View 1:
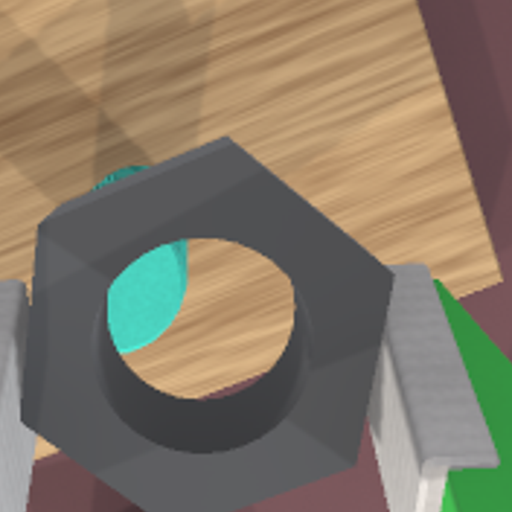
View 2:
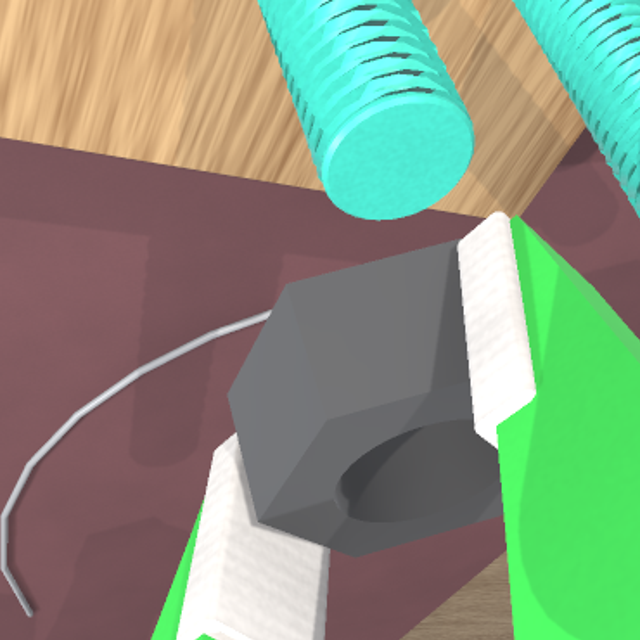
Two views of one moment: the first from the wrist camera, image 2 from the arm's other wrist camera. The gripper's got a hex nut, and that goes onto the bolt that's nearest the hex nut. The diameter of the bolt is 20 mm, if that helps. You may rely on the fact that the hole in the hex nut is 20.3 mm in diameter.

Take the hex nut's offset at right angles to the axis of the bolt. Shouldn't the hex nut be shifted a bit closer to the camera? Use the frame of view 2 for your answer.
Yes
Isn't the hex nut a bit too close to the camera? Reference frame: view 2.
No
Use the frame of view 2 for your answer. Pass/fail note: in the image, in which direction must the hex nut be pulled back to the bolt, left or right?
Right
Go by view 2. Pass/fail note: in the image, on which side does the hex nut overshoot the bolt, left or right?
Left
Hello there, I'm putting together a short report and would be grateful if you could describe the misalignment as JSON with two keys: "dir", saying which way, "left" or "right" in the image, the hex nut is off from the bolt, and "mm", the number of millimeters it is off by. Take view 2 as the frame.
{"dir": "left", "mm": 9.8}
